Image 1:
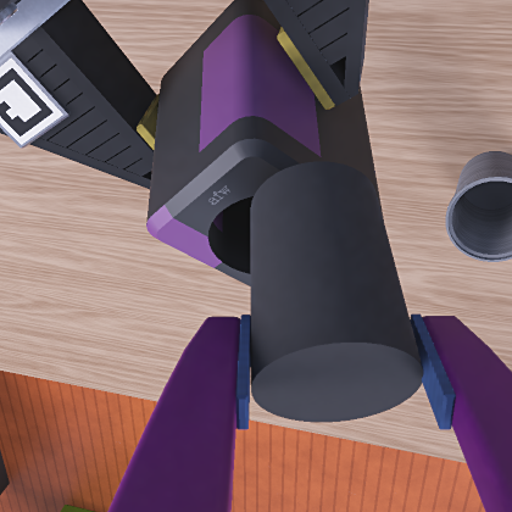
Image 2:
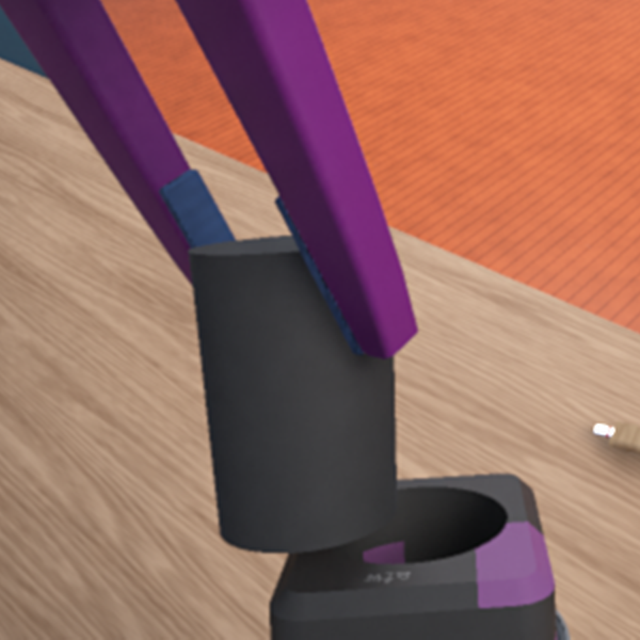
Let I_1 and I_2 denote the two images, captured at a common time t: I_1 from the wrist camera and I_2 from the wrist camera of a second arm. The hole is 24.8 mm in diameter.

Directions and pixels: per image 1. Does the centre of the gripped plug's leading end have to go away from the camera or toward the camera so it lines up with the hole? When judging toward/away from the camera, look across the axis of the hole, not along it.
away
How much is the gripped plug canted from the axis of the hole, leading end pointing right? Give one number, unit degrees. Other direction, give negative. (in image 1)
-1
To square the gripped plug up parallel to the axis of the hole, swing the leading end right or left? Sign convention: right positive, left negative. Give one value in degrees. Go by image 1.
1
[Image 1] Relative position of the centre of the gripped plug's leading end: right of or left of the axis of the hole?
right
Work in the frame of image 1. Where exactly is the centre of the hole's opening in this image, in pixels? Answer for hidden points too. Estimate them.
(271, 238)
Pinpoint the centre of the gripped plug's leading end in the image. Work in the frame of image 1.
(313, 207)
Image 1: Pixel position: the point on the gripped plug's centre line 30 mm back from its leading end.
(332, 354)
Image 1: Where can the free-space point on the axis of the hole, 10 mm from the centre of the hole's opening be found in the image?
(273, 279)
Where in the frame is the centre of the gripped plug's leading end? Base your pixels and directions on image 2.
(310, 516)
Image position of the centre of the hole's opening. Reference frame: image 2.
(414, 521)
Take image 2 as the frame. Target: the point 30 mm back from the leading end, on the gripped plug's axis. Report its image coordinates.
(295, 284)
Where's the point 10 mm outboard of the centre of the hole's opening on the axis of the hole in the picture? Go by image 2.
(411, 447)
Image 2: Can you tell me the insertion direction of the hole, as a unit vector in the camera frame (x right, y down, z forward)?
[0.04, 1.00, 0.05]
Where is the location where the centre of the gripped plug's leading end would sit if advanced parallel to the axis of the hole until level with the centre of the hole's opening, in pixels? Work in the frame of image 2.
(311, 535)
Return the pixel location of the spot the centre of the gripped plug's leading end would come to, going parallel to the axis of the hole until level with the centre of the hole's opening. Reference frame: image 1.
(312, 197)
